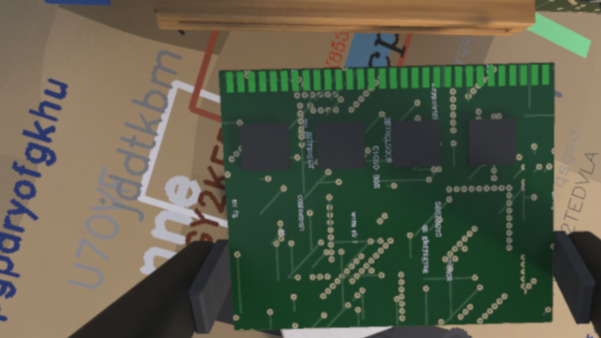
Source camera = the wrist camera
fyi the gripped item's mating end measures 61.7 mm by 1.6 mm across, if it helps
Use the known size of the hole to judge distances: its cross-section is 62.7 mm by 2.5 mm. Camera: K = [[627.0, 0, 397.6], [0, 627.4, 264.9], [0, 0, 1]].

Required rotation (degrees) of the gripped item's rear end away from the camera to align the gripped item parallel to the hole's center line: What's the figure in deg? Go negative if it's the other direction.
1

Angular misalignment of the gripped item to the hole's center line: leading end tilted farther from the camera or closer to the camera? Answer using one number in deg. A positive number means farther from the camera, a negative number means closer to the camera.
1

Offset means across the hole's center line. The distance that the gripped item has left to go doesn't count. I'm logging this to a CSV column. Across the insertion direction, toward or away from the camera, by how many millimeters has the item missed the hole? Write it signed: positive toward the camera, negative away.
1.5

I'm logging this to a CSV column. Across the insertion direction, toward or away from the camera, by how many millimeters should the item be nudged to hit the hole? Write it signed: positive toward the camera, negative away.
-1.5

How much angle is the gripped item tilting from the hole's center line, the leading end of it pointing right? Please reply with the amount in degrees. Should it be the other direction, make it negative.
2

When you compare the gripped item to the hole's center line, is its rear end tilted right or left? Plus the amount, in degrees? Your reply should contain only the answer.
left, 2 degrees

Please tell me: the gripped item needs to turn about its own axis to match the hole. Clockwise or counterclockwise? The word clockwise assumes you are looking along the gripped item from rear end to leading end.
clockwise
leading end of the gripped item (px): (386, 66)
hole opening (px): (357, 27)
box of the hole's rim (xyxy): [180, 21, 510, 32]
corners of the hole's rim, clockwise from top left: (180, 21), (510, 29), (503, 32), (180, 25)
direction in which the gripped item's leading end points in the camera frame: [-0.02, -0.99, -0.13]
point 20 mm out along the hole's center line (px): (364, 137)

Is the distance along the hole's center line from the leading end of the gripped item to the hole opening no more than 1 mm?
no
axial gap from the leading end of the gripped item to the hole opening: 7.6 mm
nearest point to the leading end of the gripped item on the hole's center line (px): (360, 69)
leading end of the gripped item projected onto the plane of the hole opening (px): (384, 24)
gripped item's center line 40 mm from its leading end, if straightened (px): (399, 280)
